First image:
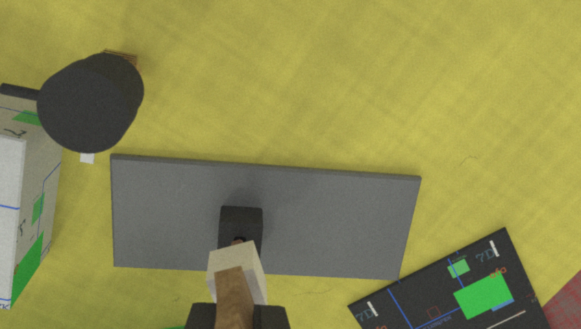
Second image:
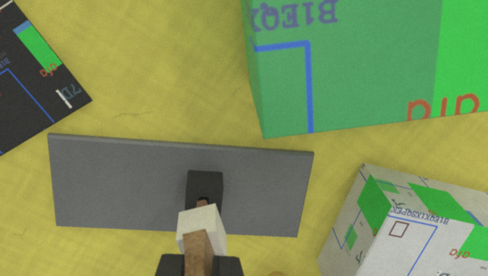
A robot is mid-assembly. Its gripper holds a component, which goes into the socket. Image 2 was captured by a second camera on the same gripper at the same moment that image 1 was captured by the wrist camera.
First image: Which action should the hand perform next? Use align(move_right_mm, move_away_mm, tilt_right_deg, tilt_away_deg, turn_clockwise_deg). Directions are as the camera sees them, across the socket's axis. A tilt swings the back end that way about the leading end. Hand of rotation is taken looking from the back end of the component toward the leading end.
align(0.1, 0.0, 0, 2, 21)
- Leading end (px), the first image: x=239, y=248
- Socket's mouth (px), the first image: x=239, y=245
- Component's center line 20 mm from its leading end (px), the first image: x=237, y=283
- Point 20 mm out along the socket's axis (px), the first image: x=238, y=281
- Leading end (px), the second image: x=203, y=206
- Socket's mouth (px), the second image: x=203, y=204
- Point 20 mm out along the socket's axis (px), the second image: x=202, y=236
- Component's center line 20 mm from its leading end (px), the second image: x=202, y=240
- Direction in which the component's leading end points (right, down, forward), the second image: [-0.07, -0.46, 0.88]
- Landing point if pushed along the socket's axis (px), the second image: x=203, y=204
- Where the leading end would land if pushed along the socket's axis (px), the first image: x=239, y=245
